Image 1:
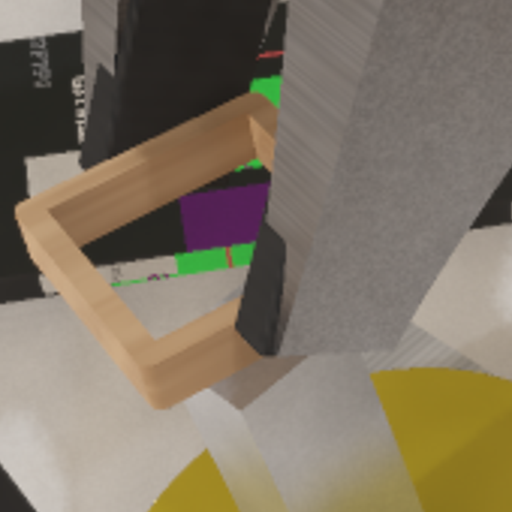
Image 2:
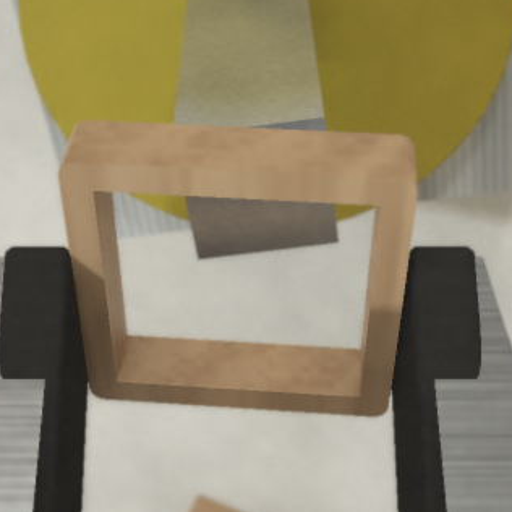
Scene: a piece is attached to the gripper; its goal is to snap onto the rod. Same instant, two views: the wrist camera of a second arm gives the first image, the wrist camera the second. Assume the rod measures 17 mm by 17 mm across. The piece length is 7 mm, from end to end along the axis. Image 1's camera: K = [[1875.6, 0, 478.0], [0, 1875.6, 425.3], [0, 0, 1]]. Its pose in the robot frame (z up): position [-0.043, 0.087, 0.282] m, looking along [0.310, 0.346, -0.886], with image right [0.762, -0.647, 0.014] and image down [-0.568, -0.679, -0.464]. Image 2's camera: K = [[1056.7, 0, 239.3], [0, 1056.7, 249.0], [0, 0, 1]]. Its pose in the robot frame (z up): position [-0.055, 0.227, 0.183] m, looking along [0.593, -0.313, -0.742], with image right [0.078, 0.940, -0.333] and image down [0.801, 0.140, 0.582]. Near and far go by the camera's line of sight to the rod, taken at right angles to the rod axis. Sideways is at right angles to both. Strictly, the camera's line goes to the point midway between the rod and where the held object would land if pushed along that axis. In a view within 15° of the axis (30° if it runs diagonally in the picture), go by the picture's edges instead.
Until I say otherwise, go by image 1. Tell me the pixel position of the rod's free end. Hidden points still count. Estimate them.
(252, 336)
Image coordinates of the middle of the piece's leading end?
(216, 265)
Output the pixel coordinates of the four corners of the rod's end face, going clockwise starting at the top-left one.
(157, 350), (263, 267), (349, 323), (240, 411)
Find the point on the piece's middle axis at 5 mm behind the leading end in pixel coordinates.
(207, 233)
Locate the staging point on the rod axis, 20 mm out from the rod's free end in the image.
(196, 214)
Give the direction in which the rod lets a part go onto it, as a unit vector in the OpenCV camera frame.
[0.22, 0.65, 0.72]
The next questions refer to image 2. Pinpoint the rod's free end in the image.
(258, 191)
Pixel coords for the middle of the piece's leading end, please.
(242, 254)
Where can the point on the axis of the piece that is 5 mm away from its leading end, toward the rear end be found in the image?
(238, 287)
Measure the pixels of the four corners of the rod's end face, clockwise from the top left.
(172, 137), (324, 117), (338, 242), (198, 259)
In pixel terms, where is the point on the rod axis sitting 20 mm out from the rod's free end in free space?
(261, 298)
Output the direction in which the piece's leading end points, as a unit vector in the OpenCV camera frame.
[0.09, -0.66, 0.75]
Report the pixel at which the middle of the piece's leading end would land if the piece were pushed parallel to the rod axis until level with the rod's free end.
(242, 185)
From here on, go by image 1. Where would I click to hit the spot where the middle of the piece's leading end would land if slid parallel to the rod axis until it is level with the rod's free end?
(253, 348)
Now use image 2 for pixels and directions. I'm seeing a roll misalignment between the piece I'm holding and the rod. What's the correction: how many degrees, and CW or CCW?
8° CCW
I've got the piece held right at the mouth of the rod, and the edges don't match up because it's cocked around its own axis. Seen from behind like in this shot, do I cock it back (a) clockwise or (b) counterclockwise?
b
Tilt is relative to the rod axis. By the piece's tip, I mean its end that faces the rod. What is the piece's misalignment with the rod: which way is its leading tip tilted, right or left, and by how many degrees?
Right, 5 degrees
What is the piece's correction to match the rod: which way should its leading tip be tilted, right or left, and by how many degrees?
Left, 5 degrees
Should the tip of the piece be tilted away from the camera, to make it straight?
Yes
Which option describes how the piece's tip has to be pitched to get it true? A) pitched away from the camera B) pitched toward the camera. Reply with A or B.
A
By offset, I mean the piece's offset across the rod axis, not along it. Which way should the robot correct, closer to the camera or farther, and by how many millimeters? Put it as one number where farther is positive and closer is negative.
+0.9 mm
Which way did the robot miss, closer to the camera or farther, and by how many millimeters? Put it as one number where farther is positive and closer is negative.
-0.9 mm
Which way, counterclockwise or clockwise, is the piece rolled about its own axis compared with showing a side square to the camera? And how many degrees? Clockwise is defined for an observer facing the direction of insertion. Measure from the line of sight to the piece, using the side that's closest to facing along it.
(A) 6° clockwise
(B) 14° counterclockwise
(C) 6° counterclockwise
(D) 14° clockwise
C
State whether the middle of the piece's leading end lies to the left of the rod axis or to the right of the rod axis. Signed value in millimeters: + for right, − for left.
-1.8
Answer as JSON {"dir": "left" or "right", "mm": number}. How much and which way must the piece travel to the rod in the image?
{"dir": "right", "mm": 1.8}
